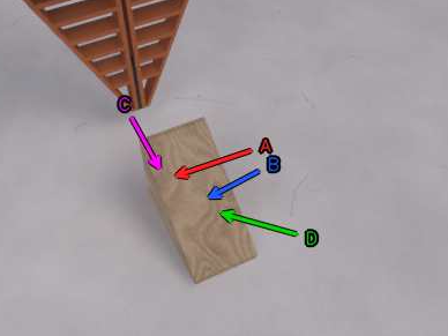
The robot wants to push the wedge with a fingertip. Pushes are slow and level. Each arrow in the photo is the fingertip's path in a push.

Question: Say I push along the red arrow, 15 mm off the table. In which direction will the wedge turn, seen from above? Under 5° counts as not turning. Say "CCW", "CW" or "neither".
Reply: CCW
